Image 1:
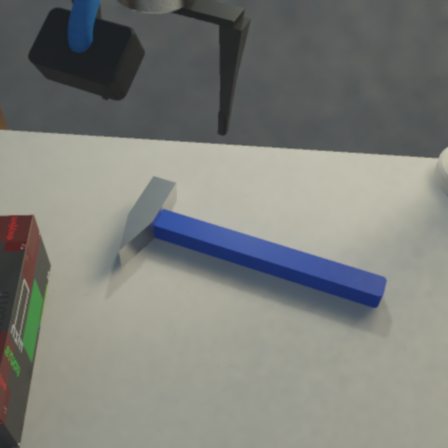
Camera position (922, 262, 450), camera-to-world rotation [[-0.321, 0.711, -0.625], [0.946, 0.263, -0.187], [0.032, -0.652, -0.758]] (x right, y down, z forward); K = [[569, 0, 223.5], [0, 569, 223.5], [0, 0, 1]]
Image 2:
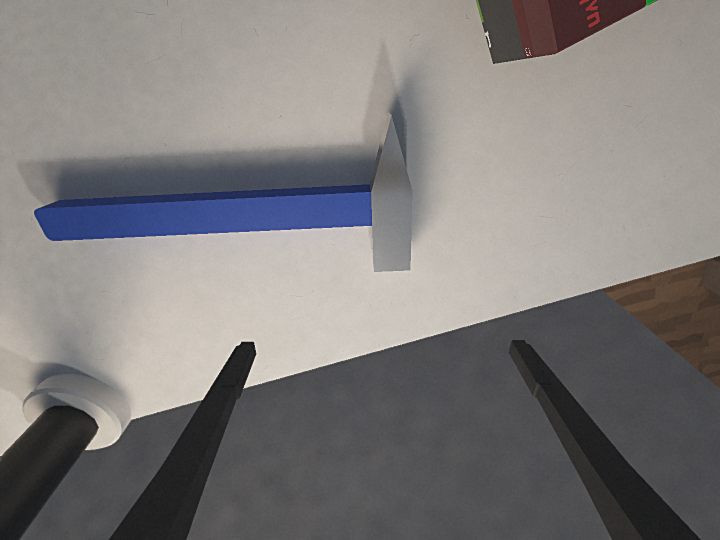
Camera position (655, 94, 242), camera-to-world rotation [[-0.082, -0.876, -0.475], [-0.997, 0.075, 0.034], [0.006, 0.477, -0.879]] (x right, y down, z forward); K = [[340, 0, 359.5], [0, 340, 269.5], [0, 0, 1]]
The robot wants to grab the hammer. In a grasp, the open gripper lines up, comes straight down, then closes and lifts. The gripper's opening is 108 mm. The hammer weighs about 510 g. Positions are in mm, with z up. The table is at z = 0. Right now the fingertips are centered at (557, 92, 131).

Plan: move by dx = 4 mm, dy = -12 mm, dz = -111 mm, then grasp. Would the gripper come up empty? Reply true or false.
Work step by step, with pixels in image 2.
Open fingertips: (312, 235) and (465, 234)
Their height above the table: 20 mm
Way in: clear.
The fingers overlap it by 6 mm from their tips.
Width at the pads: 26 mm
Once gripped, the pads press on it head-on.
Weight: about 510 g
Center of mass: (366, 210), 23 mm horizontally from the middle of where it's gripped
The pads can hold that.
Answer: false
